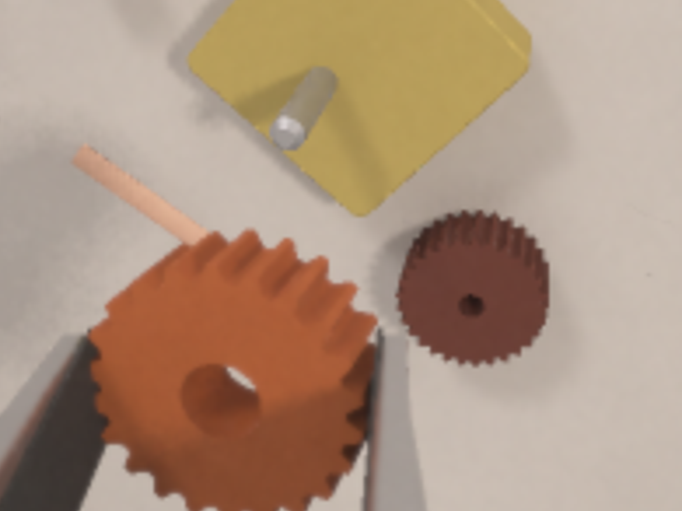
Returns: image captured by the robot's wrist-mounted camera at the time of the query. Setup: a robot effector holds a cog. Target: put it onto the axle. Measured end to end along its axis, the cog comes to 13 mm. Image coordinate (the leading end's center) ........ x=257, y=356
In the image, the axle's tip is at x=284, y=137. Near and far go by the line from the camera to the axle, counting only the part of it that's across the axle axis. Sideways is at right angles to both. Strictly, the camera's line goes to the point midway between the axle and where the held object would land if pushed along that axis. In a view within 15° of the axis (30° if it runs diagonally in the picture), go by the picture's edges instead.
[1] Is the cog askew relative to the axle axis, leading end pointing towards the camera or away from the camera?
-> Away
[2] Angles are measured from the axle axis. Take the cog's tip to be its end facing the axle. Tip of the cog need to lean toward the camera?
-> Yes
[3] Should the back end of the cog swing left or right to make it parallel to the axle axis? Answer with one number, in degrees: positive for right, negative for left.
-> +8
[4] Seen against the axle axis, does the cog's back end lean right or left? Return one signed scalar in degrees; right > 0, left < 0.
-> -8
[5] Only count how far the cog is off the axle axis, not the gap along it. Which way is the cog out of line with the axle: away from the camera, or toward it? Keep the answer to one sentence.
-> It is out of line toward the camera.
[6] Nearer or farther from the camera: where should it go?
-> farther
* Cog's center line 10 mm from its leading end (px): x=229, y=391
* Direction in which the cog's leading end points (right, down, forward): [0.19, -0.36, 0.91]
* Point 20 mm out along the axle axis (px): x=259, y=176
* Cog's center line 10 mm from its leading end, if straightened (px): x=235, y=402
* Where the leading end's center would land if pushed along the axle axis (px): x=375, y=112
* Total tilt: 11 deg
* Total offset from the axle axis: 22.4 mm
